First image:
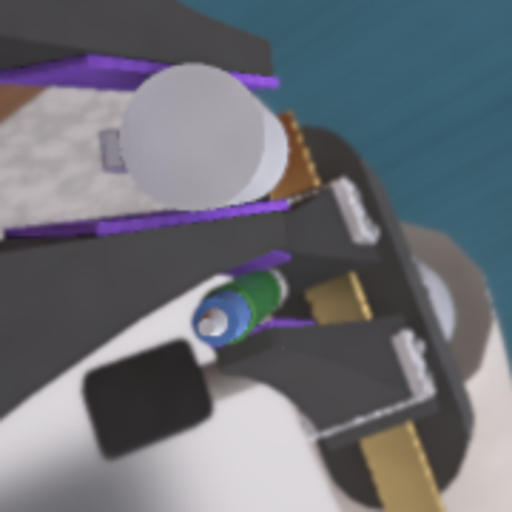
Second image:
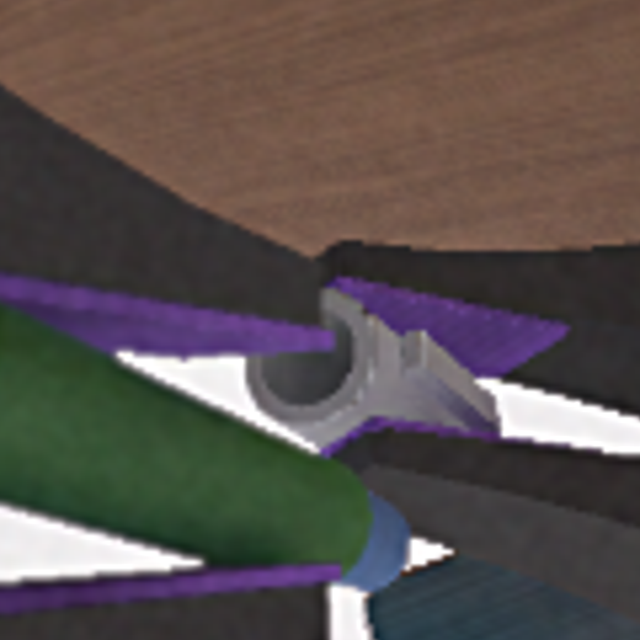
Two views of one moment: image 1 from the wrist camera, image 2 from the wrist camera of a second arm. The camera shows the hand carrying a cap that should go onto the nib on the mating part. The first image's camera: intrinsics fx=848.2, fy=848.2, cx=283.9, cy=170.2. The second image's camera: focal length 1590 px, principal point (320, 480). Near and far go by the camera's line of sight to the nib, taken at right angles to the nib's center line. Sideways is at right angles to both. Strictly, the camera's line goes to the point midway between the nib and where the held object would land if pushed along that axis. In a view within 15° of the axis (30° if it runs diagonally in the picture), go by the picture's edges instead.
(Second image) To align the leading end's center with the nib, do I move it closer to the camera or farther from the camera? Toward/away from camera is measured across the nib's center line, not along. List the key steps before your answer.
Leading end at (307, 356), nib at (397, 556)
Gap along the axis ≈ 10.8 mm
Pushed straight on, it lands at (252, 324)
Its miss has a component of 233.1 px farther from the camera
Scale that way ≈ 11.04 px/mm
Offset = 233.1 / 11.04 = 21.1 mm
So: closer
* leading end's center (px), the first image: (235, 151)
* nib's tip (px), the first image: (206, 327)
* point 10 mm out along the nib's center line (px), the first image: (191, 337)
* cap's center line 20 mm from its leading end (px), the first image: (210, 143)
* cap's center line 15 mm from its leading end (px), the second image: (370, 401)
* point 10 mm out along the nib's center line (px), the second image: (442, 573)
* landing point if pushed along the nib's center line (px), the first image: (247, 157)
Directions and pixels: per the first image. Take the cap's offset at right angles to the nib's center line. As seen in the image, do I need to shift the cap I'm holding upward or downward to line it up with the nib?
downward
